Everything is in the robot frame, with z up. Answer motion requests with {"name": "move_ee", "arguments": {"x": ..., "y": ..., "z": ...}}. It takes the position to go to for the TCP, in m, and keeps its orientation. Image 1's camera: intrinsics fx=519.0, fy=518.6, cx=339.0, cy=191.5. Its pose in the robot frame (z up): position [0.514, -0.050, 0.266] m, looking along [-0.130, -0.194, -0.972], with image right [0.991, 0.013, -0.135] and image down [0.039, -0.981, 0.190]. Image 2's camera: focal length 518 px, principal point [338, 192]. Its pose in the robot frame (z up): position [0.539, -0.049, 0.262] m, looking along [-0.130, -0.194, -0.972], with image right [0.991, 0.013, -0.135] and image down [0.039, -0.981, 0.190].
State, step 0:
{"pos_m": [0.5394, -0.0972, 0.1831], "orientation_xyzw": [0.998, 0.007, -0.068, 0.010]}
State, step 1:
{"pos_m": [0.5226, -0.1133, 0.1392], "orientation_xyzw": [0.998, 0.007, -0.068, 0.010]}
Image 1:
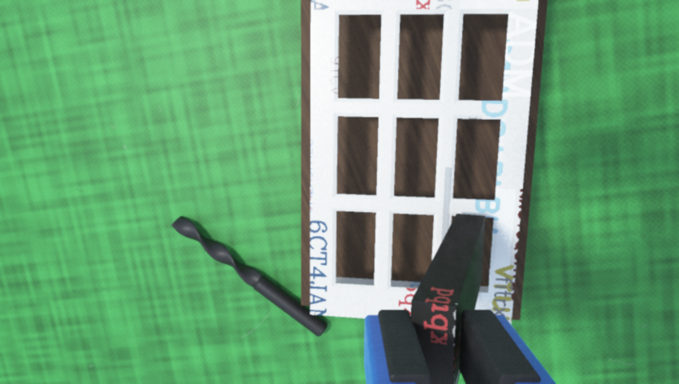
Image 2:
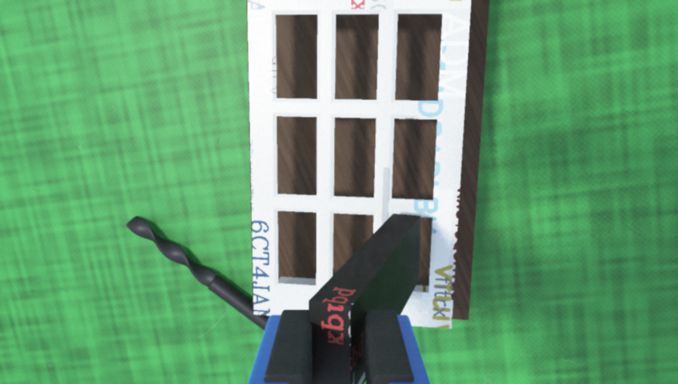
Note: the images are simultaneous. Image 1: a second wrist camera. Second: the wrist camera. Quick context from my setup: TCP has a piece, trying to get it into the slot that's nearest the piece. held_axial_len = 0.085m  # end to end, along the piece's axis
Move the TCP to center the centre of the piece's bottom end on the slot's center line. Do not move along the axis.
{"name": "move_ee", "arguments": {"x": 0.5243, "y": -0.1193, "z": 0.1392}}
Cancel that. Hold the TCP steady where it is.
{"name": "move_ee", "arguments": {"x": 0.5226, "y": -0.1133, "z": 0.1392}}
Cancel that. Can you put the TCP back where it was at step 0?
{"name": "move_ee", "arguments": {"x": 0.5394, "y": -0.0972, "z": 0.1831}}
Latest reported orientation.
[0.998, 0.007, -0.068, 0.010]
